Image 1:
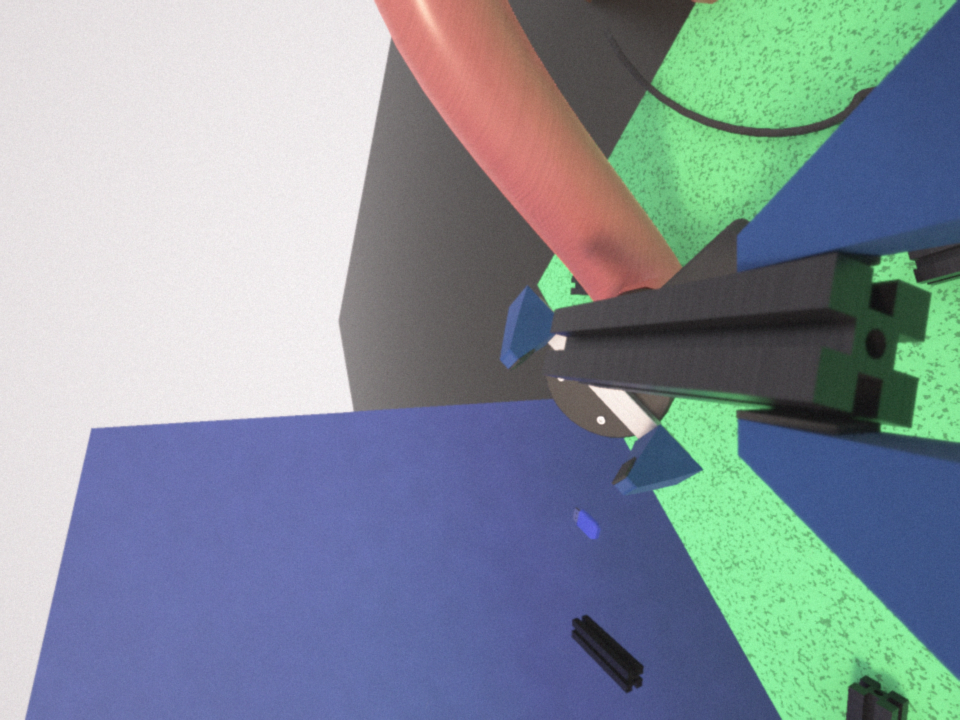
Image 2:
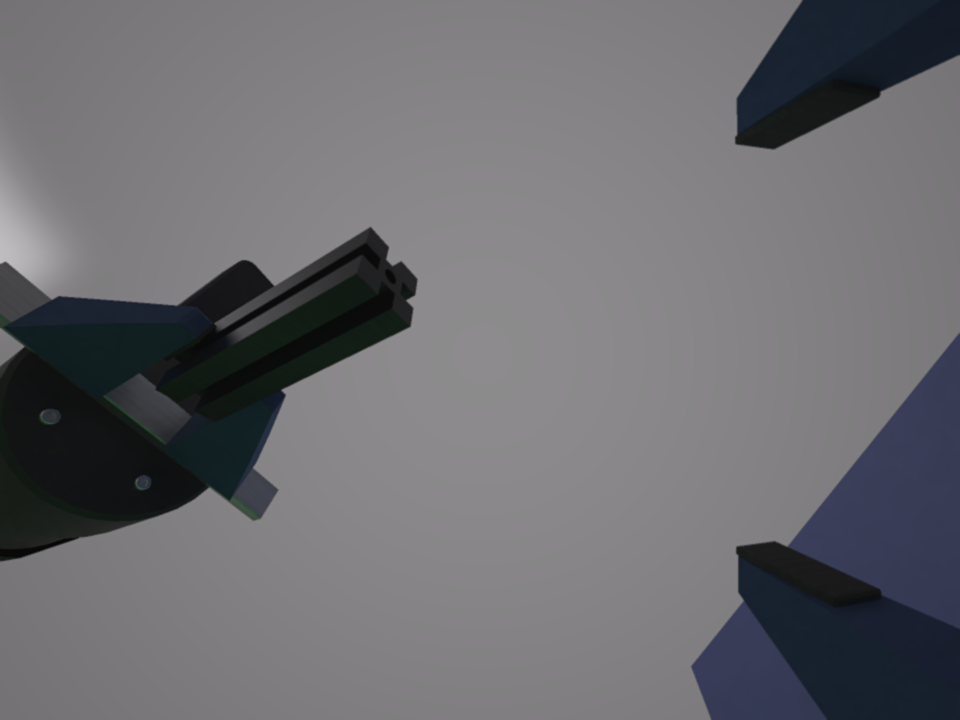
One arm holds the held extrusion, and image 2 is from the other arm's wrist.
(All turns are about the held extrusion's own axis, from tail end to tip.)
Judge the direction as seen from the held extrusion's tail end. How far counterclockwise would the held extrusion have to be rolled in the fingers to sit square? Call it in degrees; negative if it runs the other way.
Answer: 13.1
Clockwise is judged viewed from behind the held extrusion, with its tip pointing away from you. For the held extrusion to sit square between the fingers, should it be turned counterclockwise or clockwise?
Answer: counterclockwise
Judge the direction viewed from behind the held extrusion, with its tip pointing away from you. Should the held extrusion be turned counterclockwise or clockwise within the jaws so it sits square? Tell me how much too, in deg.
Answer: counterclockwise, 13.1°
